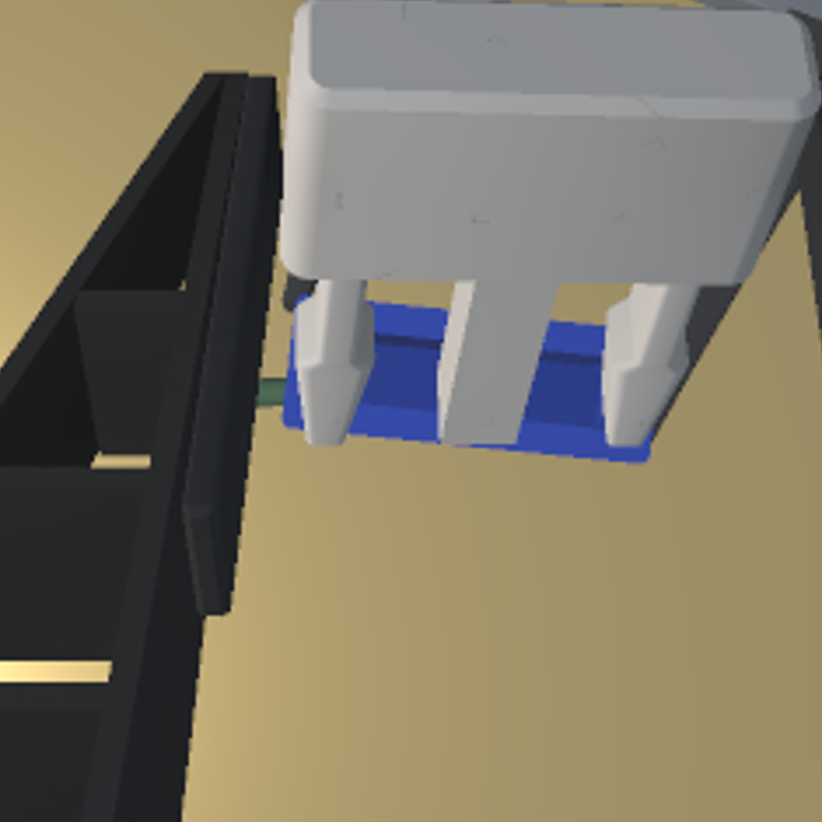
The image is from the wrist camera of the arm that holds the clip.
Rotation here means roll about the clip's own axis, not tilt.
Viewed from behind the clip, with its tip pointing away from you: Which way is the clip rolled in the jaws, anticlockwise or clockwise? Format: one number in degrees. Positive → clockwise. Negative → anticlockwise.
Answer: -4
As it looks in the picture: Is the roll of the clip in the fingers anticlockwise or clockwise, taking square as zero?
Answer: anticlockwise
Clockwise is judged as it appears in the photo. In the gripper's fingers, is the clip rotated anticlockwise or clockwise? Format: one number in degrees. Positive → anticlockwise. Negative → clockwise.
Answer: 4
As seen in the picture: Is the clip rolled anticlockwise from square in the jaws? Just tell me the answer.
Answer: yes
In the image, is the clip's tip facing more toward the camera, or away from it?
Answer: away
